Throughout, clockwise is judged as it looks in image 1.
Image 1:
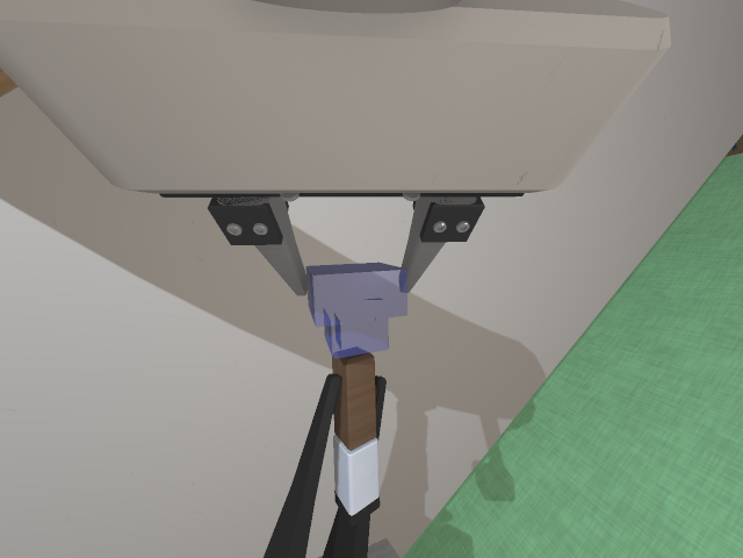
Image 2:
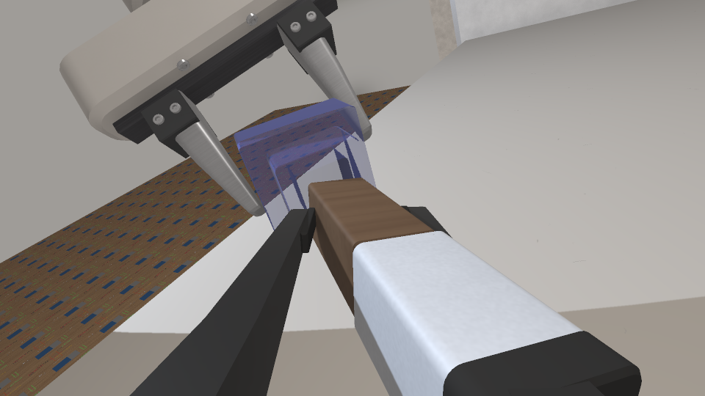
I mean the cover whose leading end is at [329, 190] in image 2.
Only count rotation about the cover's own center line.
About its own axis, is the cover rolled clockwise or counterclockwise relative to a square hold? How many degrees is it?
counterclockwise, 15 deg
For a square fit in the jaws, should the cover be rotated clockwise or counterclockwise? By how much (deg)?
clockwise, 15 deg
